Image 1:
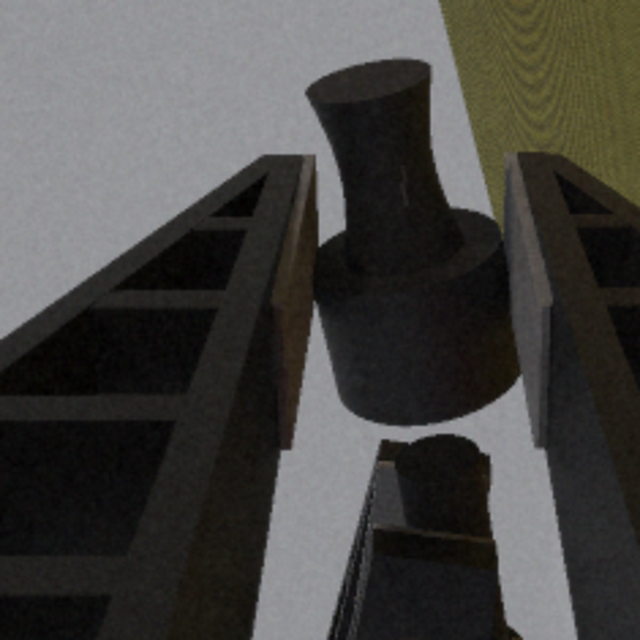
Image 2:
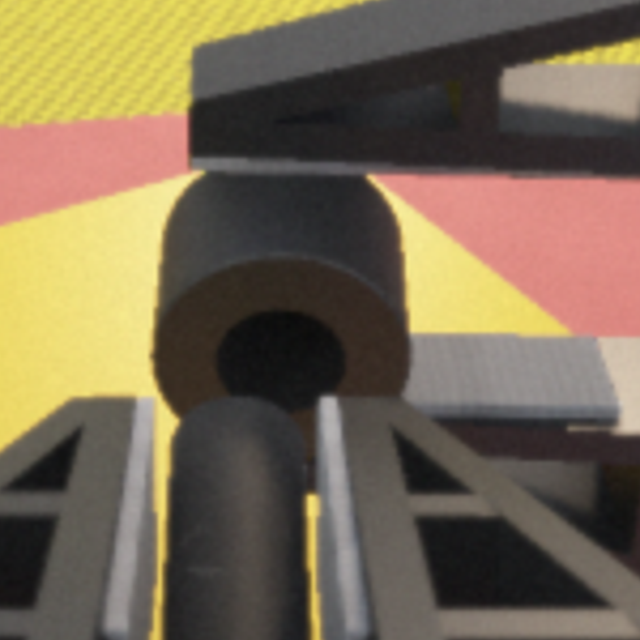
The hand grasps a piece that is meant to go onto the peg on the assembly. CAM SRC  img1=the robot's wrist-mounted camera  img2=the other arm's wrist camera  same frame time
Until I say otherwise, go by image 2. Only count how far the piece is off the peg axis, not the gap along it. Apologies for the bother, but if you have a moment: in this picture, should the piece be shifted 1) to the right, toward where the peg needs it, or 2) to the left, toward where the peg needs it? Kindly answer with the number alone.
2
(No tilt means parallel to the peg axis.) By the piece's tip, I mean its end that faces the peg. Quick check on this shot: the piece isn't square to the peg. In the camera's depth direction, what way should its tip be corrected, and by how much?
Toward the camera, 2.2°
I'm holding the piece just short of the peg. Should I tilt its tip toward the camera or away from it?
Toward the camera.
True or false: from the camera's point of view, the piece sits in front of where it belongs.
False
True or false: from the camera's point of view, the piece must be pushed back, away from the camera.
False
